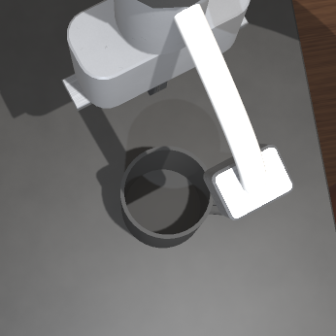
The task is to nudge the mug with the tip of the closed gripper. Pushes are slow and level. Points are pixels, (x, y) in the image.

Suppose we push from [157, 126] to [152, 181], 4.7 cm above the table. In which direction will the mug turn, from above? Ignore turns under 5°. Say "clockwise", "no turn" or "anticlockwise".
anticlockwise
